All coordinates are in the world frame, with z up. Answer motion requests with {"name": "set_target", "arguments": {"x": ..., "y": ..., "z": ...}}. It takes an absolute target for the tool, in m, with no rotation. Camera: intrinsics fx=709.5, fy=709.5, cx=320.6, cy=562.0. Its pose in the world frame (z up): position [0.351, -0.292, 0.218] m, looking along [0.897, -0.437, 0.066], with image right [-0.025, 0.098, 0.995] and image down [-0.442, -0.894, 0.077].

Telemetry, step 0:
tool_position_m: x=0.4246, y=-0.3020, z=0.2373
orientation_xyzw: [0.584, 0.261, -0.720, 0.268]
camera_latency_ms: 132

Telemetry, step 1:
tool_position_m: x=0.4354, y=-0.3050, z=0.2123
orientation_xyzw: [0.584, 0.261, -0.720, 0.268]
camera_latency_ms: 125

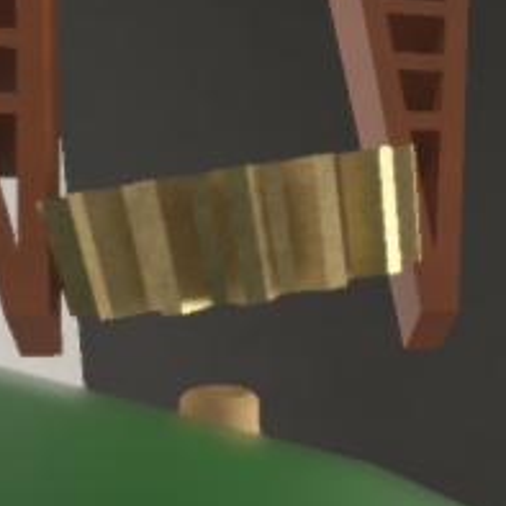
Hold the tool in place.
{"name": "set_target", "arguments": {"x": 0.4354, "y": -0.3050, "z": 0.2123}}
